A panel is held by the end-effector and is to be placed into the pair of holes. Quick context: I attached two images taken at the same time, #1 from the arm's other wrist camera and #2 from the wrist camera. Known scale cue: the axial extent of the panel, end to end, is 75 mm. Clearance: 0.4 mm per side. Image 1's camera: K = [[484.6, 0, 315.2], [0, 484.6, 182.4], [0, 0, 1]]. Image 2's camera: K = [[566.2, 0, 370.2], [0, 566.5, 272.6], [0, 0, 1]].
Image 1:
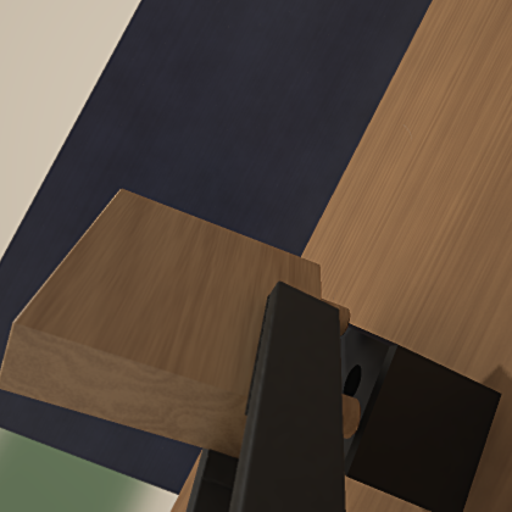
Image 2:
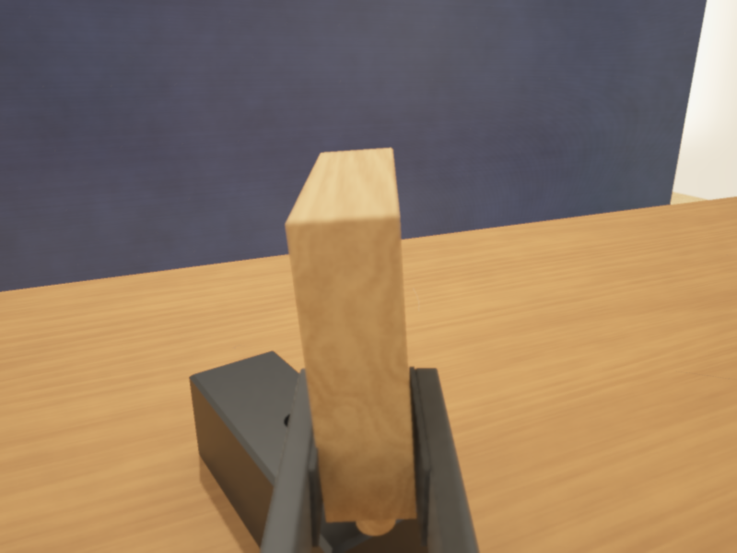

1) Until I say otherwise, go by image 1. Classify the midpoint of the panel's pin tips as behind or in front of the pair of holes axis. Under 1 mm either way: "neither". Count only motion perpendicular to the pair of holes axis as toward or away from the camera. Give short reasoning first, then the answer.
Image 1: tip at (348, 365), pair of holes at (334, 368)
Image 2: tip at (376, 469), pair of holes at (328, 449)
Let g be the gap along the axis, d the offset away from image 1's camera, and s the offset downward in image 1
s ≈ -2.3 mm
In image 1 it looks -3.2 mm out along the axis: 0.94 g + 0.35 d = -3.2
In image 2 it looks 11.8 mm across the axis (right is positive): -0.56 d - 0.83 s = 11.8
Solving: g = 3.2 mm, d = -17.7 mm
Answer: In front

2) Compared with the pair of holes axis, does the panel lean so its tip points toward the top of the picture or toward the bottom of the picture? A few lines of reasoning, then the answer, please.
Tip at (348, 365)
50 mm back along its center line: (169, 303)
If it were straight, that would be at (177, 287)
The difference has a component of 18.1 px toward the bottom of the picture
At about 4.21 px/mm, that's 18.1 / 4.21 = 4.3 mm
Its tail end leans asin(4.3 / 50) = 5° that way, so its tip points toward the top of the picture
Answer: Up

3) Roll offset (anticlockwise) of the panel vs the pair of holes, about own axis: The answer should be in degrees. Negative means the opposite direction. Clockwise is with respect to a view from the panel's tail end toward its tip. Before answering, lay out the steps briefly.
Across its tip, its midline runs from (341, 376) to (355, 354)
Matched to the pair of holes, that would run from (343, 381) to (353, 349)
So it's rolled about 36° clockwise
Answer: -36

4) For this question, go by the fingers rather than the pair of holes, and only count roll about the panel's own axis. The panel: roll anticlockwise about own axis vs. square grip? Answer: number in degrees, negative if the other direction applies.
-1
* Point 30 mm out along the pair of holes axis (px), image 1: (245, 328)
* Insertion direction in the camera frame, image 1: [0.87, 0.46, 0.17]
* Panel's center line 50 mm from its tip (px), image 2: (360, 289)
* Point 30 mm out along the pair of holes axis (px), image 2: (325, 351)
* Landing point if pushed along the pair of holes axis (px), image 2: (376, 479)
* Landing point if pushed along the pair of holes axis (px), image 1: (358, 370)

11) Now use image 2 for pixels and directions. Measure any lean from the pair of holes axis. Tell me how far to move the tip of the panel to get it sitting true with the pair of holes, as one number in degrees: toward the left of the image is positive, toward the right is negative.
4°

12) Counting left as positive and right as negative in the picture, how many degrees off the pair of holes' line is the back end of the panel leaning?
4°

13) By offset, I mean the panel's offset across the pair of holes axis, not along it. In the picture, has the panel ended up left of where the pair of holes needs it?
No

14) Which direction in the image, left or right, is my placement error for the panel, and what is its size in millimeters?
Right, 12.5 mm
